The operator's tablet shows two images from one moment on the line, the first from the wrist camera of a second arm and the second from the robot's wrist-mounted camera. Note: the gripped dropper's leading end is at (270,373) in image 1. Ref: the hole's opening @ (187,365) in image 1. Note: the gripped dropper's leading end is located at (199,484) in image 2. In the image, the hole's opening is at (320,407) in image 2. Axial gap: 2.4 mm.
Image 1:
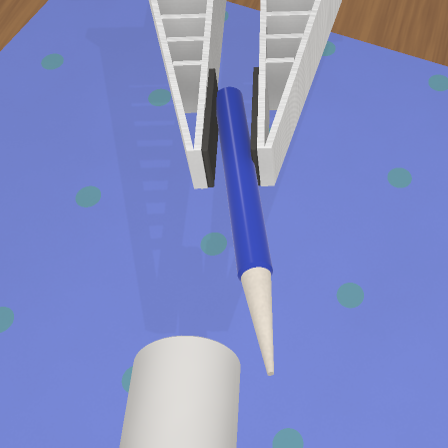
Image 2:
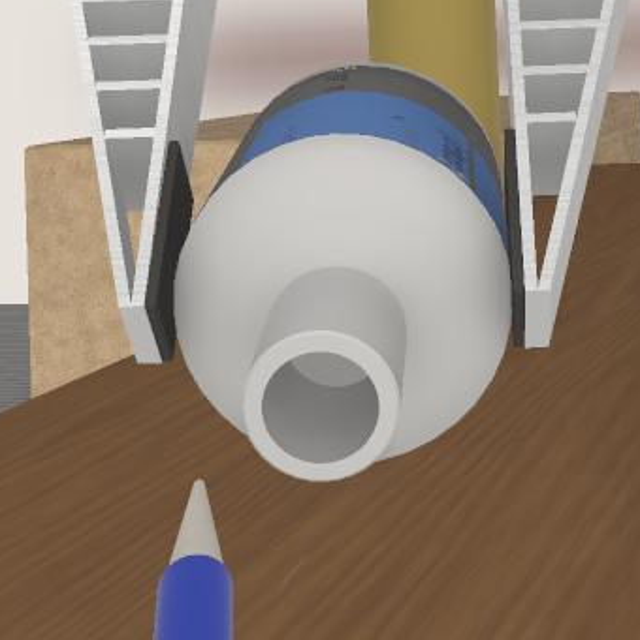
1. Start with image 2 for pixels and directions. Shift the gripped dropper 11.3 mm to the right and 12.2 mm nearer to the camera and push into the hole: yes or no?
No. Swing the gripped dropper's back end 8° to the left and 3° further from the camera, pivoting on its leading end. Then make that move, and push it straight in.

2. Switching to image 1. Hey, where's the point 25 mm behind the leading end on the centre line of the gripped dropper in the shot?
(254,269)

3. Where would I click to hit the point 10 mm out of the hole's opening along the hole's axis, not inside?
(192,317)

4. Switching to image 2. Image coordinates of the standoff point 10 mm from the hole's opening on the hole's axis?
(312,444)

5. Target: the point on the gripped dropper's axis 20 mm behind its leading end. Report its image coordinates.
(195,569)

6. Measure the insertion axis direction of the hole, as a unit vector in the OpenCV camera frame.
[-0.02, -0.12, 0.99]

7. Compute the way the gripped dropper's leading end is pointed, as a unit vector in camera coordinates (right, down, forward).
[-0.18, -0.11, 0.98]

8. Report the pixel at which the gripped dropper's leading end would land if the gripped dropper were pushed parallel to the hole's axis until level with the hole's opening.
(202,475)

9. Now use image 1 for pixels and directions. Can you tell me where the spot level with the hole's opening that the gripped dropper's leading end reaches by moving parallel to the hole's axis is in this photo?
(270,385)

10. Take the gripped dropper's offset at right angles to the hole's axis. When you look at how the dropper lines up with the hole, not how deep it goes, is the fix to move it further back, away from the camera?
No

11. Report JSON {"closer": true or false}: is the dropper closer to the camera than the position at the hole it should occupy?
{"closer": false}

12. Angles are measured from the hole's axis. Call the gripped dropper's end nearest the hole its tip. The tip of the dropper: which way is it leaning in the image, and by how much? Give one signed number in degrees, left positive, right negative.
-9°

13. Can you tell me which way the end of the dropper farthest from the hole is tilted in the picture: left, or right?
Left
